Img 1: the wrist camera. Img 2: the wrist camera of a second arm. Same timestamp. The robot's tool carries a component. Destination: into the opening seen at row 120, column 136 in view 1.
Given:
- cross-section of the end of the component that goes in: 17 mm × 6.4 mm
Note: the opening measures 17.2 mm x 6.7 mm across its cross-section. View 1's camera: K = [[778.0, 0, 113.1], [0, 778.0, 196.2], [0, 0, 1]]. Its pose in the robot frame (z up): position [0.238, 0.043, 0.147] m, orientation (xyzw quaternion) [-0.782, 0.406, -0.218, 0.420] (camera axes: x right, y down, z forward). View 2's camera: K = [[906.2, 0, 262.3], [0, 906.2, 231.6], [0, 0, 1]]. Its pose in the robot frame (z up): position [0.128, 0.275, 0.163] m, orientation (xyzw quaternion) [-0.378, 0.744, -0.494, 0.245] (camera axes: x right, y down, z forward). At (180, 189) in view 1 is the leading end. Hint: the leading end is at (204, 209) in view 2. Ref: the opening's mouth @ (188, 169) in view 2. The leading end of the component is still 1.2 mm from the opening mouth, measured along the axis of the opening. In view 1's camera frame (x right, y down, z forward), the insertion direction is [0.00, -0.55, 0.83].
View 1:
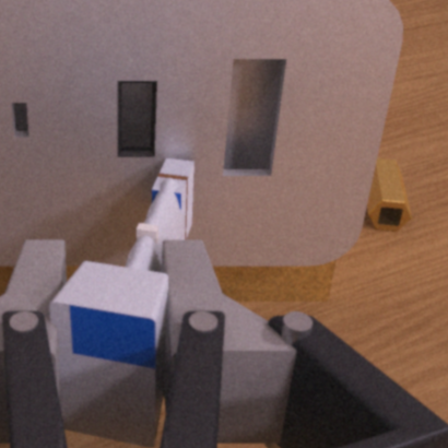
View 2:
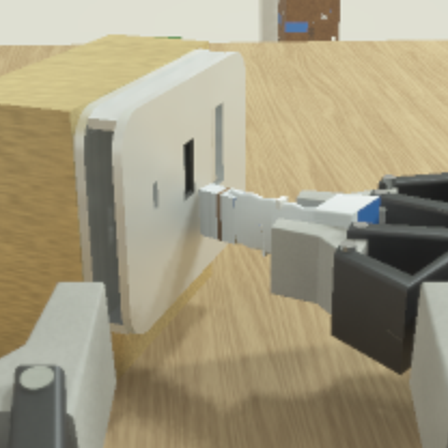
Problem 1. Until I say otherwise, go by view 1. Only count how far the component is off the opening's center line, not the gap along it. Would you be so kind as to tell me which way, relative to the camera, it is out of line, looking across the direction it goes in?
Away from the camera
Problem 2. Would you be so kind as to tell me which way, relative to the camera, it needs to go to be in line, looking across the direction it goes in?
Toward the camera
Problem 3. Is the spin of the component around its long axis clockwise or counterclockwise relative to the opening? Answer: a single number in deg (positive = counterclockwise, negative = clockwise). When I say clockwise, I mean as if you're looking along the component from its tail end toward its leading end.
1
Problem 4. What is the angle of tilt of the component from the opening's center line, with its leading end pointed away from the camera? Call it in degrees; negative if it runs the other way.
3
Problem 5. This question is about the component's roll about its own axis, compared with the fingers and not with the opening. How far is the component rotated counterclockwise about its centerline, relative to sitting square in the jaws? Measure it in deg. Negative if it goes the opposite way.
1
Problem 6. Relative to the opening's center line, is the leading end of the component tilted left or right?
Right
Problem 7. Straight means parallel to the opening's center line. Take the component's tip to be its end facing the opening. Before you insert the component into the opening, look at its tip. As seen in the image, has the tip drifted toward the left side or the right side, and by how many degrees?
The right side, 16 degrees
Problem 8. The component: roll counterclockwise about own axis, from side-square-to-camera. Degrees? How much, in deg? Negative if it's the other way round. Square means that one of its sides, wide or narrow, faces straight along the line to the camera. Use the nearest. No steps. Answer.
17
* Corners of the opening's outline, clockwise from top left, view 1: (122, 84), (152, 84), (150, 153), (121, 153)
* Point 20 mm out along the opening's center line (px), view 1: (139, 167)
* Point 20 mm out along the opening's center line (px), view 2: (246, 176)
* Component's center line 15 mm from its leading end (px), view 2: (240, 218)
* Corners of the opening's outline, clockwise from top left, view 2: (184, 147), (192, 141), (193, 190), (185, 197)
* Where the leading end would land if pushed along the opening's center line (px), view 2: (201, 208)
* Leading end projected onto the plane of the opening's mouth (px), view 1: (179, 187)
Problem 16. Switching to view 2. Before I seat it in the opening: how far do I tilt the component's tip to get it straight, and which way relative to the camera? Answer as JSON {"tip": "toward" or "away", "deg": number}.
{"tip": "toward", "deg": 15}
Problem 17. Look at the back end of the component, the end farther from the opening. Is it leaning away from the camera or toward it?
Toward it
